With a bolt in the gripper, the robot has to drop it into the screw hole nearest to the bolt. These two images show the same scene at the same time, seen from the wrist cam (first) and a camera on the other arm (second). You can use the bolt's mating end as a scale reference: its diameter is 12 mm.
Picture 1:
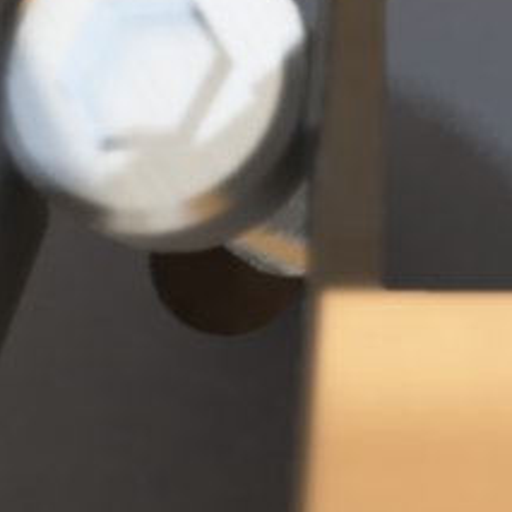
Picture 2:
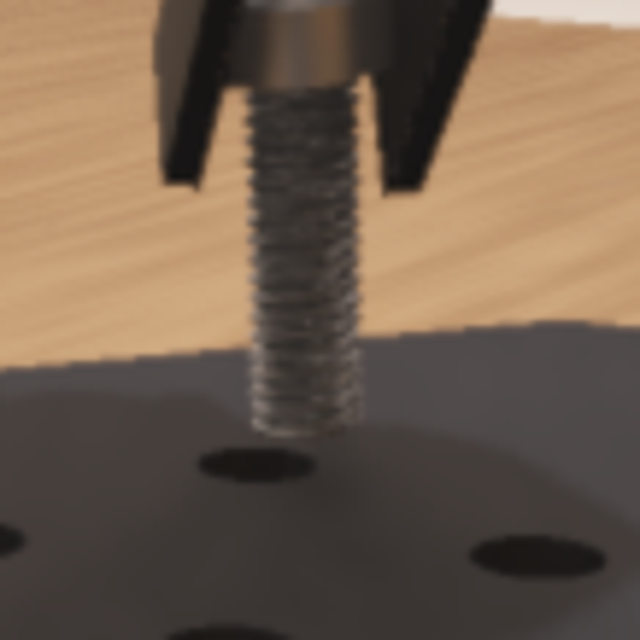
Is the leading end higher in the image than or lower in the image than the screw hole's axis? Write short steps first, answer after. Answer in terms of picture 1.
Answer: Leading end at (296, 205), screw hole at (227, 257)
Gap along the axis ≈ 3.1 mm
Pushed straight in, it lands at (300, 212)
Its miss has a component of 44.3 px up in the image
Scale that way ≈ 11.93 px/mm
Offset = 44.3 / 11.93 = 3.7 mm
Answer: higher
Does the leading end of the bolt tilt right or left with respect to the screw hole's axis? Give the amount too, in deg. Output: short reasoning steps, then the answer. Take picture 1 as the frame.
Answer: Leading end at (296, 205)
30 mm back along its center line: (202, 122)
If it were straight, that would be at (247, 111)
The difference has a component of 44.7 px left
At about 15.38 px/mm, that's 44.7 / 15.38 = 2.9 mm
Its rear end leans asin(2.9 / 30) = 6° that way, so its leading end points right
Answer: 6° right
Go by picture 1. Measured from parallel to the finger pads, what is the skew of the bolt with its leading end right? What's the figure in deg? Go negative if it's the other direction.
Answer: 9
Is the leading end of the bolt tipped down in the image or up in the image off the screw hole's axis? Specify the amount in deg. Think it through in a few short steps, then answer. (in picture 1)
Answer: Leading end at (296, 205)
30 mm back along its center line: (202, 122)
If it were straight, that would be at (247, 111)
The difference has a component of 9.5 px down in the image
At about 14.96 px/mm, that's 9.5 / 14.96 = 0.6 mm
Its rear end leans asin(0.6 / 30) = 1° that way, so its leading end points up in the image
Answer: 1° up
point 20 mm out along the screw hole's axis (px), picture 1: (187, 208)
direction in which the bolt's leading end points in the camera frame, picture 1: [0.13, 0.20, 0.97]
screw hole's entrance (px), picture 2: (256, 464)
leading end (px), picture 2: (307, 423)
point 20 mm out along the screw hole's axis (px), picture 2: (268, 268)
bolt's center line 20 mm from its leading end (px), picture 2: (303, 229)
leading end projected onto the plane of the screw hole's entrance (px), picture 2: (305, 451)
